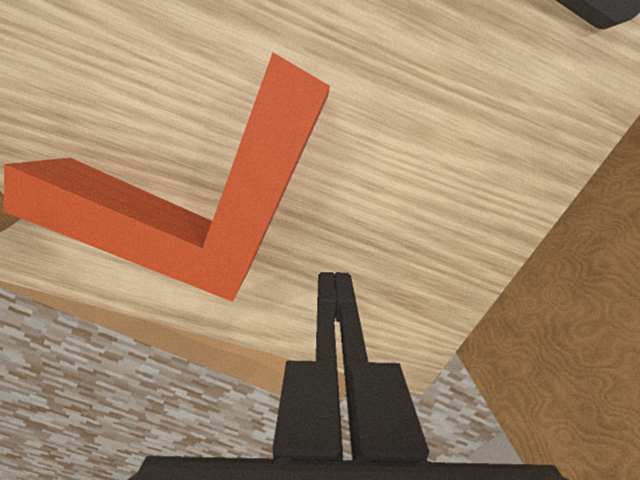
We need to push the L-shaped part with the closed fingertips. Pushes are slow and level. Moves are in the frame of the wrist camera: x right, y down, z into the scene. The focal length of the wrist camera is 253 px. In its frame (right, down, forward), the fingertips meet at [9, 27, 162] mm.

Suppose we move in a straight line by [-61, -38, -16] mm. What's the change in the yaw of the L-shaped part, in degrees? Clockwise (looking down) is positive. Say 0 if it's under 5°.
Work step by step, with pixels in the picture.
The push goes from [333, 282] to [230, 221].
In the picture, it goes mostly left.
The center of mass is at [199, 205].
The push's line passes through the center of mass.
Pushing left, through the center of mass, slides it with almost no turn.
Answer: 0
